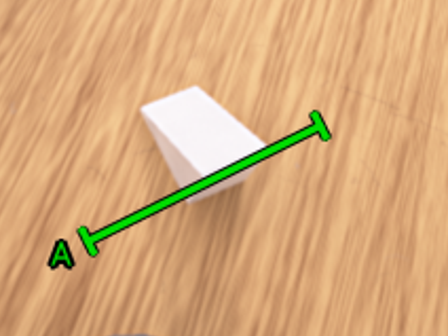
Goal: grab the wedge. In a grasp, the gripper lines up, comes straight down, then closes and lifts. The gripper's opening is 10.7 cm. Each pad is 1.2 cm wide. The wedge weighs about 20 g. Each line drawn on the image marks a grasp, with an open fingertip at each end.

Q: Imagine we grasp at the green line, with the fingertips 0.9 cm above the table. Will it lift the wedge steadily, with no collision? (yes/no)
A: yes
